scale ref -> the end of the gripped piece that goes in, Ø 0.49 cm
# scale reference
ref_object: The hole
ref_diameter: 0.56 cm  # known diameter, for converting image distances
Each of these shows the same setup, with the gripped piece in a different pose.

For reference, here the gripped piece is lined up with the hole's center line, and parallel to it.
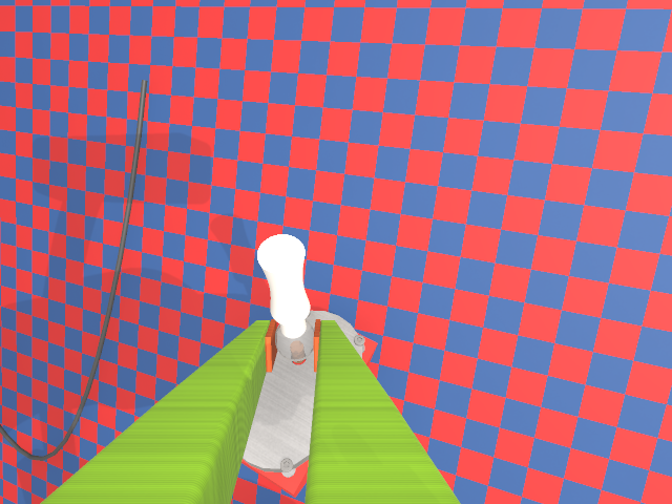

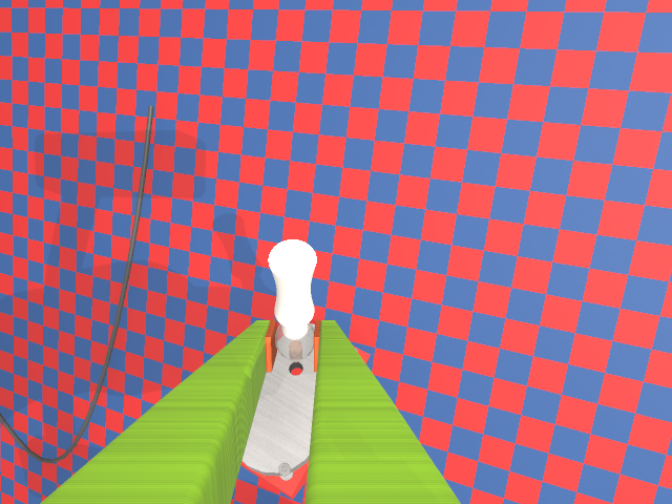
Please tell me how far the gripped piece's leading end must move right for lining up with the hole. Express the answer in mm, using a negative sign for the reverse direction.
-0.9

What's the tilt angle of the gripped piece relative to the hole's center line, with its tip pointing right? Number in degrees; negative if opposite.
-3
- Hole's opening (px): (296,368)
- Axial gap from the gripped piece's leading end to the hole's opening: 15.3 mm

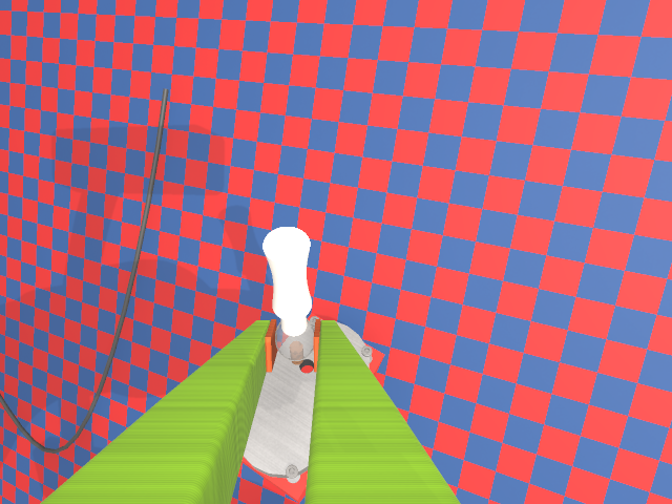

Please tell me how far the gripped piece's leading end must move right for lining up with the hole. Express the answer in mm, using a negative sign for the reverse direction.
3.2

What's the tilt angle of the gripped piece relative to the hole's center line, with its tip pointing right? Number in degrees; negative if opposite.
-2
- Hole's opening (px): (306,366)
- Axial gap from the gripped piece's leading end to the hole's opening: 6.2 mm

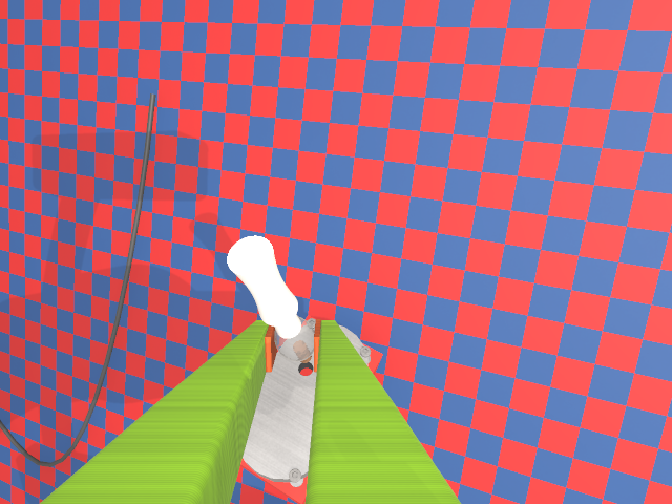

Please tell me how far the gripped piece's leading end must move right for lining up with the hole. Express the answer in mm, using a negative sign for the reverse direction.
-0.4

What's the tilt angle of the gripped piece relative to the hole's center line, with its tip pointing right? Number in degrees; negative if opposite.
9
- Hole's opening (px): (305,368)
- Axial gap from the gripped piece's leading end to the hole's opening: 6.1 mm

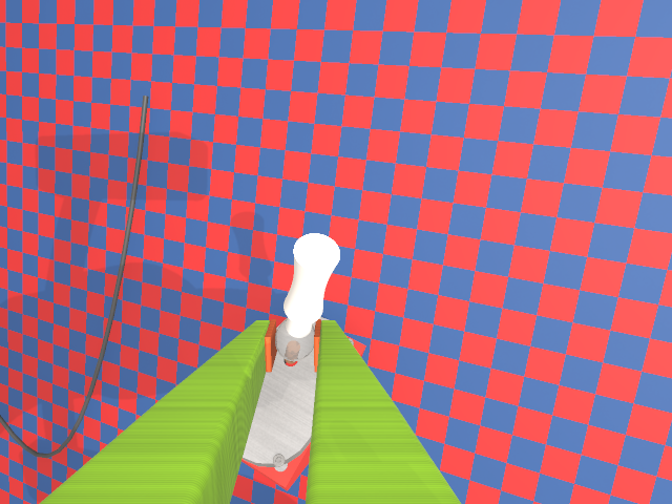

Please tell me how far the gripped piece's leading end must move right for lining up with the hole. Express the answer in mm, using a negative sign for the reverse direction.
0.0

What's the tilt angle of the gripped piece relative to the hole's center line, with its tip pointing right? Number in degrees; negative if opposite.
-10
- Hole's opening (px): (291,359)
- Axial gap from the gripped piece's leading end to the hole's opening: 11.6 mm

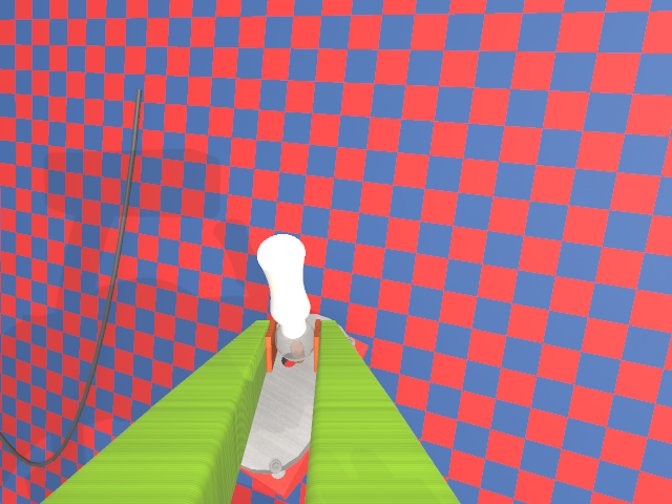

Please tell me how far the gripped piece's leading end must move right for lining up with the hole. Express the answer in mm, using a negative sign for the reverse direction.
-3.7

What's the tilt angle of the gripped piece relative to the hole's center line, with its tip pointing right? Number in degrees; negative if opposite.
-1
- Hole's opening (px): (289,360)
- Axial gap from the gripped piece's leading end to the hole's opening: 2.0 mm

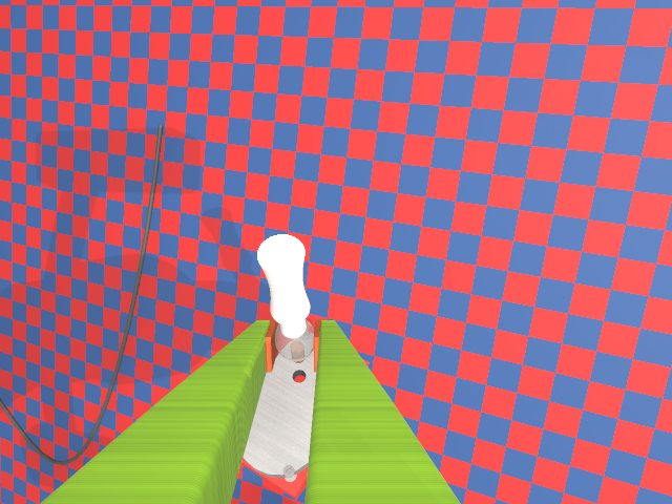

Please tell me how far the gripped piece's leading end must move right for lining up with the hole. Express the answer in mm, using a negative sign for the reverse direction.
-1.0

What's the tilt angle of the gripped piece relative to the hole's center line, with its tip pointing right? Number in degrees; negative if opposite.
0
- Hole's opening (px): (299,376)
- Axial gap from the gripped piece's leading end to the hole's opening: 28.1 mm

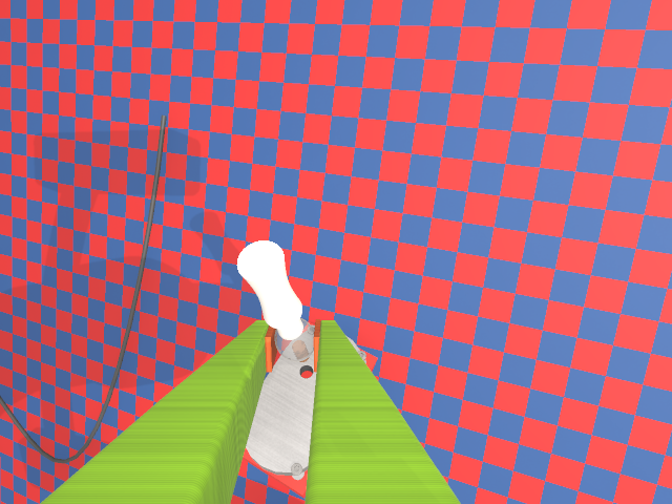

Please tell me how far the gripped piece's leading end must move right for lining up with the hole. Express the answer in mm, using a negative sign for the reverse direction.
0.4

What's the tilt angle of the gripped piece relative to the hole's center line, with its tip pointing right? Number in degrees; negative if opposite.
6
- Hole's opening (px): (306,371)
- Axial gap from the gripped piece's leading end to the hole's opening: 22.1 mm
